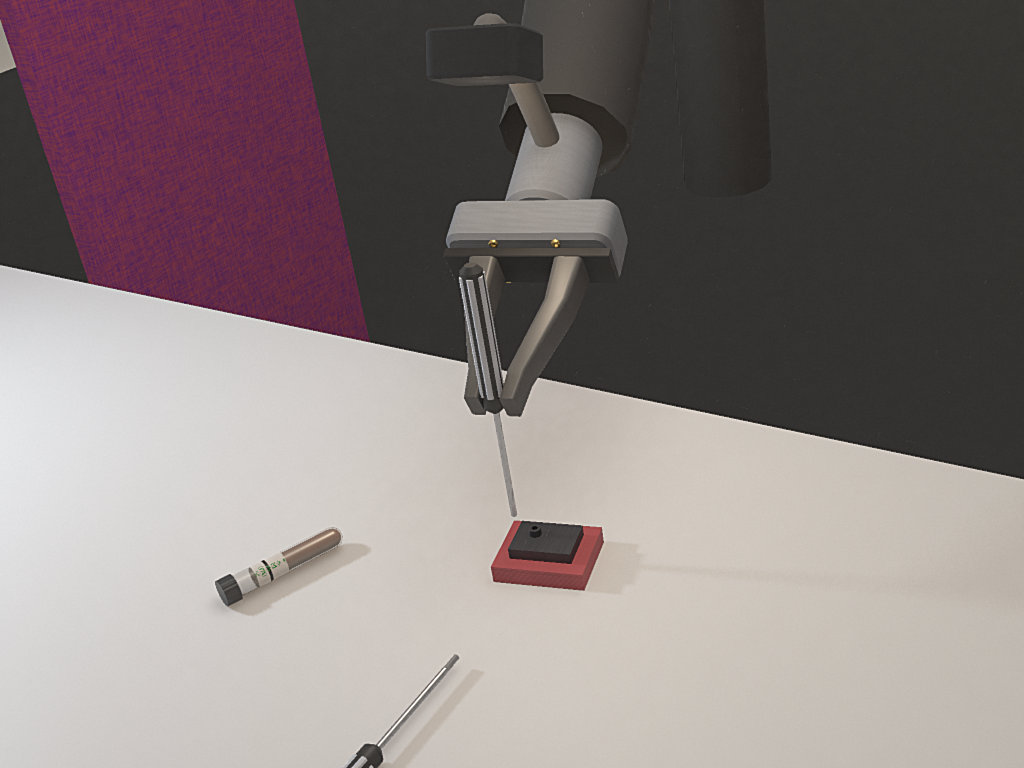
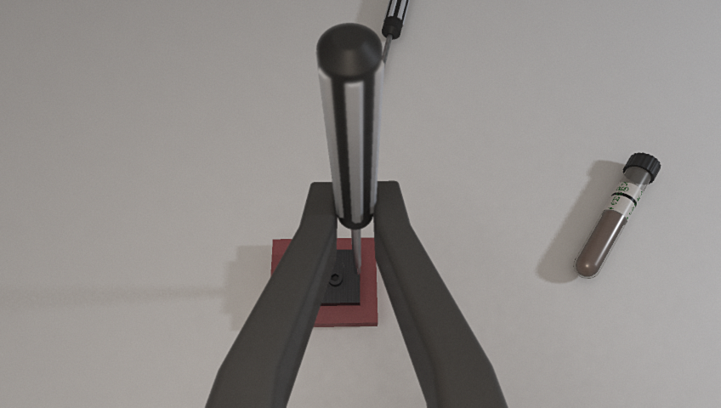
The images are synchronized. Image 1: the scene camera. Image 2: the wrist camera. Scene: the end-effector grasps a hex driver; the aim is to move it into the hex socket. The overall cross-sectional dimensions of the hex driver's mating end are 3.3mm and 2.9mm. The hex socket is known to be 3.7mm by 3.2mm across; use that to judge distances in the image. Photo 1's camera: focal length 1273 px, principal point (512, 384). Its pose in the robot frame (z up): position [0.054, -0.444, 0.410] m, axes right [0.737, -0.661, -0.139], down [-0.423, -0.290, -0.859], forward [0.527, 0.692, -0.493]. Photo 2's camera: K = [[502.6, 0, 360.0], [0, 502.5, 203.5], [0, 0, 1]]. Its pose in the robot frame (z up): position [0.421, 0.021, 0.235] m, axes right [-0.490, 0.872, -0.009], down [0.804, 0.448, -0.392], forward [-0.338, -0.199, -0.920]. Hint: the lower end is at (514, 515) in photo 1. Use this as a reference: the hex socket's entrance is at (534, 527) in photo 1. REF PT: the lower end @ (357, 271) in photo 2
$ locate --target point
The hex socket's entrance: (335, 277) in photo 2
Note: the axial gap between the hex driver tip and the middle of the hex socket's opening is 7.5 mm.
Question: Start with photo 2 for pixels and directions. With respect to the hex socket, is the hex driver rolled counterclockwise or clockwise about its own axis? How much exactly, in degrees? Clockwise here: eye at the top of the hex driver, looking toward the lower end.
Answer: Can't tell exactly from this view: somewhere between 11° clockwise and 21° counterclockwise. A closer look or another angle would help.

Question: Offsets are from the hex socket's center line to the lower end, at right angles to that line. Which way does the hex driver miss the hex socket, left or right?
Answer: right

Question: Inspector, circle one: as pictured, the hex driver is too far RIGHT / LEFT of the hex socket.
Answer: Right

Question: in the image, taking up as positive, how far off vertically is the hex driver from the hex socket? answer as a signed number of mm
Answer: +0.7 mm

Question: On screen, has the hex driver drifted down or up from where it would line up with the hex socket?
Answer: Up
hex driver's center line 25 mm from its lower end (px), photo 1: (507, 475)
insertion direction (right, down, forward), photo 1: [0.14, 0.86, 0.49]
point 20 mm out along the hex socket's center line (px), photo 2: (332, 264)
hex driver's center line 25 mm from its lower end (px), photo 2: (356, 253)
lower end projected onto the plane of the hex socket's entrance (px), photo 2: (357, 275)
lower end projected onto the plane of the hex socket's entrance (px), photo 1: (516, 527)
